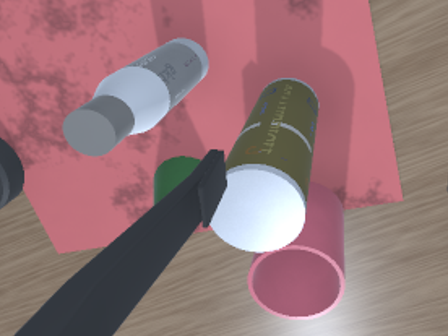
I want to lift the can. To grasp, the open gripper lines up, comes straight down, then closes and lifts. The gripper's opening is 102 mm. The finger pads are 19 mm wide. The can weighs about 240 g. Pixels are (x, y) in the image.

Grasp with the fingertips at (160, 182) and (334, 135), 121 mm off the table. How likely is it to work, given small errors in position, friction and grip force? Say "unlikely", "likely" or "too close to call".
too close to call
